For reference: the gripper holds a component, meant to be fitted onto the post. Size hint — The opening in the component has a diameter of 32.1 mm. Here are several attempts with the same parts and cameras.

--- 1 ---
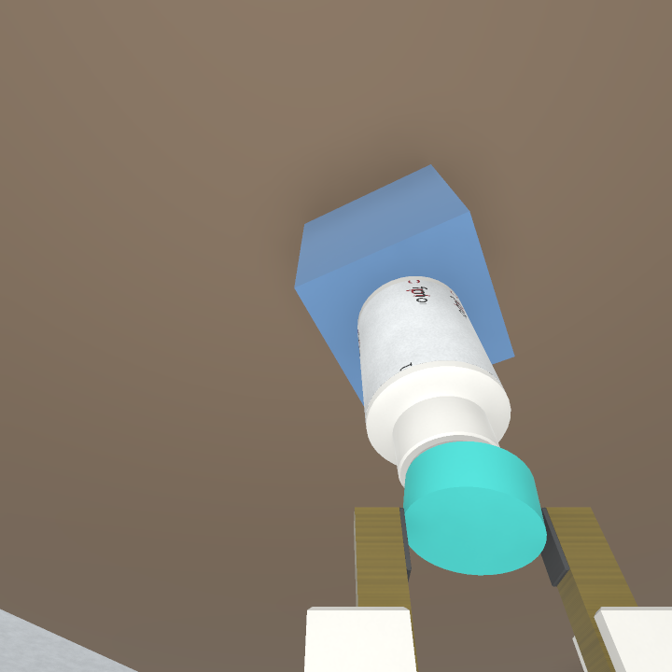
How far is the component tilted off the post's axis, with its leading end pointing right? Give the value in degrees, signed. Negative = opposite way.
10

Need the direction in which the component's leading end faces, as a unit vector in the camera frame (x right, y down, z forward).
[0.19, -0.52, 0.83]

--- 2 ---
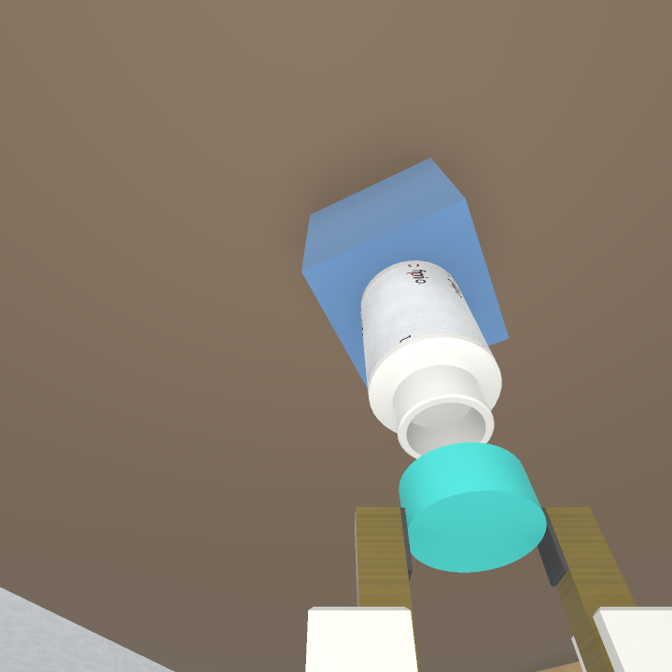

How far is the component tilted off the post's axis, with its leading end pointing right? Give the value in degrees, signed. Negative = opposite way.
0

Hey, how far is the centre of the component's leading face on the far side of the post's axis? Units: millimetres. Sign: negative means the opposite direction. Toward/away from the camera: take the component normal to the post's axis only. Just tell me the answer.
0.0

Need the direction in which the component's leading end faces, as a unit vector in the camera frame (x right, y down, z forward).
[0.00, -0.55, 0.84]
